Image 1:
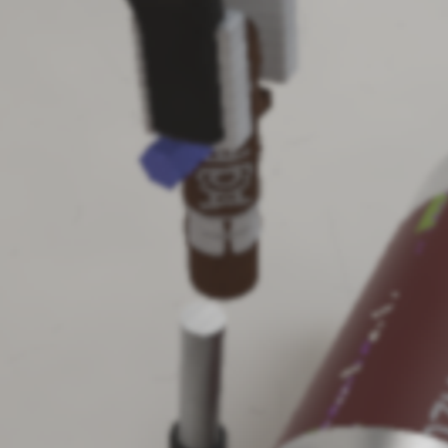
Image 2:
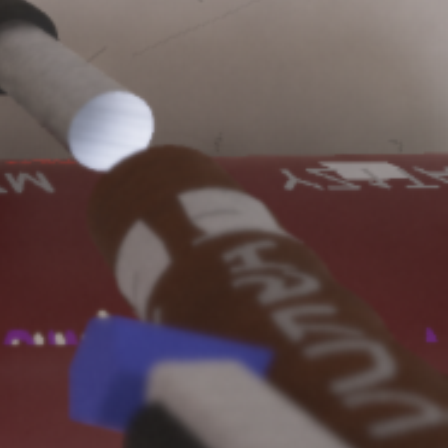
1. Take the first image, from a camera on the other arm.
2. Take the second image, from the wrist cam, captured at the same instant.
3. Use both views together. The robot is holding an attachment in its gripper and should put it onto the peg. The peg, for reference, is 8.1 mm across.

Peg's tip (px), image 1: [203, 318]
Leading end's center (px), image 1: [224, 274]
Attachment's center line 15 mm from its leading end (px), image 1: [222, 214]
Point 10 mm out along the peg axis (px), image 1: [204, 277]
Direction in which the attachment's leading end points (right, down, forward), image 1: [0.10, 0.68, 0.72]
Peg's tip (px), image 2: [110, 131]
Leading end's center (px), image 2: [157, 208]
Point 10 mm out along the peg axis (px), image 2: [152, 165]
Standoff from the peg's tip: 12 mm
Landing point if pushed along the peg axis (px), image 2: [108, 164]
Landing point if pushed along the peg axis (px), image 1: [221, 323]

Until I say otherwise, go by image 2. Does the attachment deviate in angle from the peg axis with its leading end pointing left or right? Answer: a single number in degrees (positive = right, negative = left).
7

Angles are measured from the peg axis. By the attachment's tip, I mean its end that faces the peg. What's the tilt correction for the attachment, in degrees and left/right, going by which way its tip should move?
7° left

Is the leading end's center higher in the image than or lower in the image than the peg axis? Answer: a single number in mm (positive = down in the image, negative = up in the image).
3

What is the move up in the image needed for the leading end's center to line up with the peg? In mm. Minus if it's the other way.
3
